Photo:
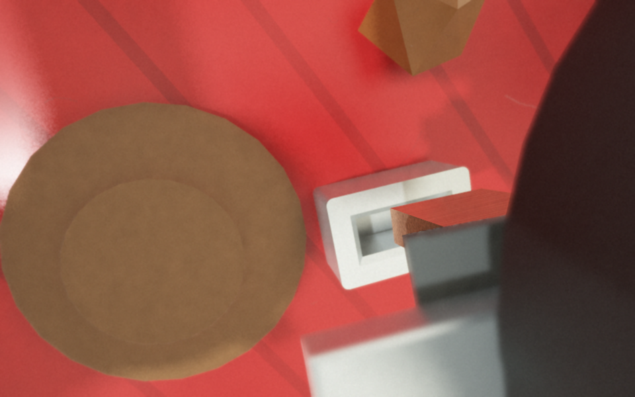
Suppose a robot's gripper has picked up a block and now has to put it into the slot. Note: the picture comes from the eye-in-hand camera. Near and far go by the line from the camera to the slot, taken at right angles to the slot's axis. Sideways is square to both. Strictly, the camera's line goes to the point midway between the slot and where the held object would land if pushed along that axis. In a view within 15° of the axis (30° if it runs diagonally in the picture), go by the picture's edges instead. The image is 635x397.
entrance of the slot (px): (406, 227)
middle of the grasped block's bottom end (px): (438, 214)
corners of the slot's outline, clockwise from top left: (357, 220), (447, 197), (452, 235), (364, 259)
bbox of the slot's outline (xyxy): [357, 197, 452, 259]
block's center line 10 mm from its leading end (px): (460, 221)
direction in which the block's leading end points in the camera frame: [-0.25, -0.12, 0.96]
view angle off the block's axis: 32 degrees
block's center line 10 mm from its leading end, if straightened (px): (458, 224)
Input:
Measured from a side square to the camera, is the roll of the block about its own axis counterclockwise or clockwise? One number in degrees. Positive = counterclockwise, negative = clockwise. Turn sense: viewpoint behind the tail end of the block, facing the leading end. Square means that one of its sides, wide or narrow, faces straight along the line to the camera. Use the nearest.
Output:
+27
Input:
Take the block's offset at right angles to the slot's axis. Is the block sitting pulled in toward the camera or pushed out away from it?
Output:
Pulled in toward the camera, 5 mm.
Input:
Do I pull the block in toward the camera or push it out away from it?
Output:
Push it out away from the camera, 5 mm.
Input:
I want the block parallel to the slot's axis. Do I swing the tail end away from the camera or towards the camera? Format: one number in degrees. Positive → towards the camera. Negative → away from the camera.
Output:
+1
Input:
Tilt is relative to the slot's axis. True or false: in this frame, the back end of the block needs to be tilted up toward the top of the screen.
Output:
False
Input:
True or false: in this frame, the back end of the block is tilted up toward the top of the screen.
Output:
True
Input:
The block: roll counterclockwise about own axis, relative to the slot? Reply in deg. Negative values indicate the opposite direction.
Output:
-3
